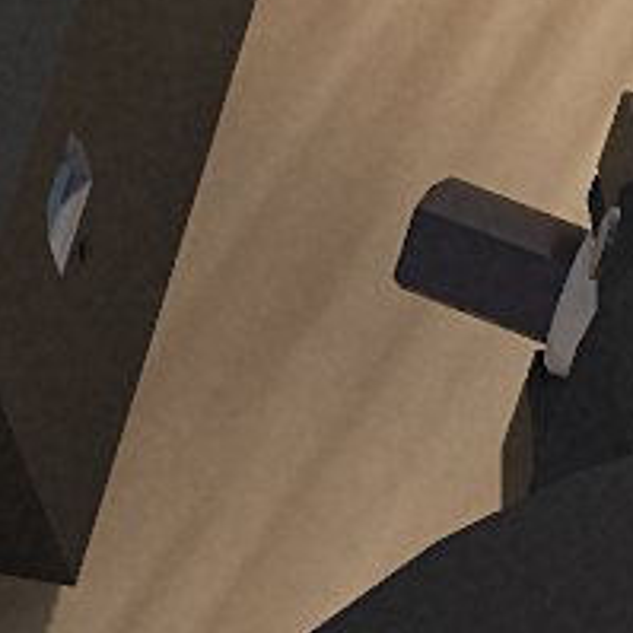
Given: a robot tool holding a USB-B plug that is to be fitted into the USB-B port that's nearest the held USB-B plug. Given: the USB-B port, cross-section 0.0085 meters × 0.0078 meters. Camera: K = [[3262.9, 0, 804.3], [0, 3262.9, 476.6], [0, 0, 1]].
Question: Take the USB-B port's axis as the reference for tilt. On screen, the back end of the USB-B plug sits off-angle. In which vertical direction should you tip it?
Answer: Up

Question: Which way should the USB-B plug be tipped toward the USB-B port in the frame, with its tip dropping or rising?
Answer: dropping

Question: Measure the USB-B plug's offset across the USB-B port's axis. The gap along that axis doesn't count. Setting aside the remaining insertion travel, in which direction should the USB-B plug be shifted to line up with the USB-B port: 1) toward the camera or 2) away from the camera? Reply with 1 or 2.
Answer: 1

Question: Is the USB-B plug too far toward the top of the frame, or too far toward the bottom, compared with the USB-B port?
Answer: Too far toward the top

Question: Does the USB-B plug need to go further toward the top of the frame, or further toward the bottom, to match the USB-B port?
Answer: Further toward the bottom
